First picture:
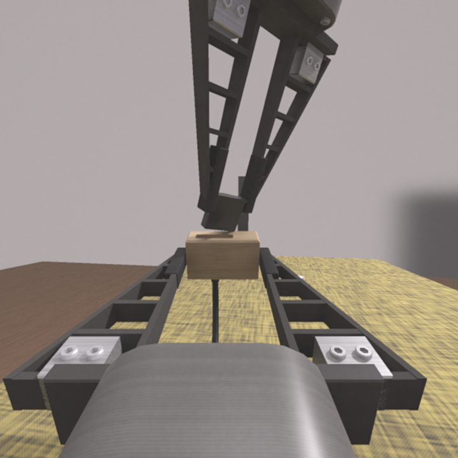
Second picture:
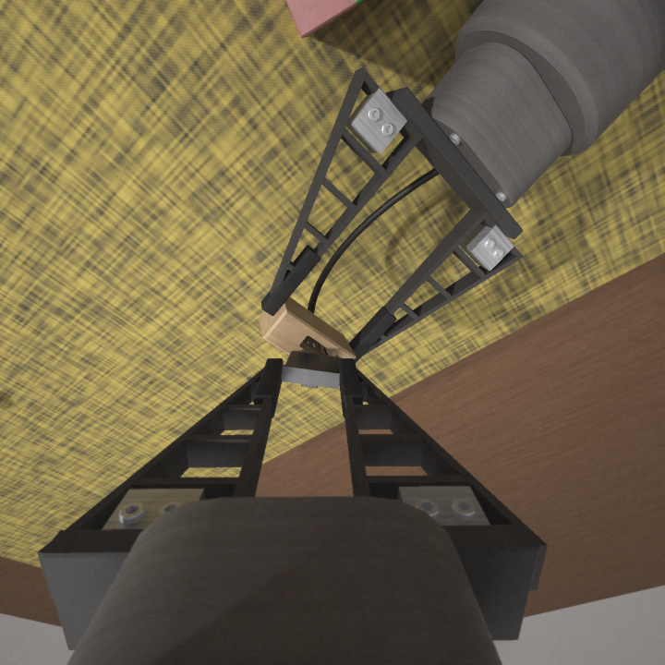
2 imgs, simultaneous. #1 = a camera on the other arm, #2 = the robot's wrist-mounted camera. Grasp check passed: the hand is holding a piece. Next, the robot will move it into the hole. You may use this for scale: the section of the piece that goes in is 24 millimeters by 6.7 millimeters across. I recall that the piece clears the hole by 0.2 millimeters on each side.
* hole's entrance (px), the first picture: [214, 236]
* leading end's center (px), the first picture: [218, 228]
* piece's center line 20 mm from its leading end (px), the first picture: [227, 200]
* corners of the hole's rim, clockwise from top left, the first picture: [196, 234], [233, 234], [233, 238], [194, 238]
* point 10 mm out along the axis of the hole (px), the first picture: [214, 221]
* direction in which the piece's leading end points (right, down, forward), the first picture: [-0.31, 0.90, 0.30]
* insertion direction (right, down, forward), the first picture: [0.00, 0.94, 0.34]
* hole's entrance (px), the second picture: [321, 352]
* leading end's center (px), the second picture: [314, 360]
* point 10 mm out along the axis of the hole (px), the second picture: [325, 362]
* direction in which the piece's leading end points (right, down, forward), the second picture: [0.03, -0.26, 0.97]
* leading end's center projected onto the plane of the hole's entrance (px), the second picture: [313, 356]
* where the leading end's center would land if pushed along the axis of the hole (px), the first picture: [218, 233]
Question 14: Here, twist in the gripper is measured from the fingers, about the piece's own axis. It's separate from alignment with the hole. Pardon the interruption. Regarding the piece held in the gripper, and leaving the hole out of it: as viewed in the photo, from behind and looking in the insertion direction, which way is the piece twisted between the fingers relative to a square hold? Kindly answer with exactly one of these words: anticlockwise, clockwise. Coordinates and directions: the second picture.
clockwise
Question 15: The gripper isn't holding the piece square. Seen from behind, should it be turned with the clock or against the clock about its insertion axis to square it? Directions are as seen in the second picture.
It should be turned against the clock.
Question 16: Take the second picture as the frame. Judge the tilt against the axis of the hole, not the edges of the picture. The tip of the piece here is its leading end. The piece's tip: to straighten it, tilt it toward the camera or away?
Toward, by 15°.
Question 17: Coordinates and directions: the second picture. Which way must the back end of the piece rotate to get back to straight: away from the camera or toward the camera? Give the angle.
Away from the camera, 15°
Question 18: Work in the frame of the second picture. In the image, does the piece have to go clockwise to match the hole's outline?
Yes.
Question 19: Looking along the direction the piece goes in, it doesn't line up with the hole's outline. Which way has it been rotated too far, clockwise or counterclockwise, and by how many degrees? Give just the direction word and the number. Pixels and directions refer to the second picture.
counterclockwise 32
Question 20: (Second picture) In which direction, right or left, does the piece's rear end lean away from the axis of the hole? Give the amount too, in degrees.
left, 10 deg
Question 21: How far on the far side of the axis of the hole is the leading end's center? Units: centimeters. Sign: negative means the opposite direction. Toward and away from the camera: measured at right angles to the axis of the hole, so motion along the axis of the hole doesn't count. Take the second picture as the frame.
0.02
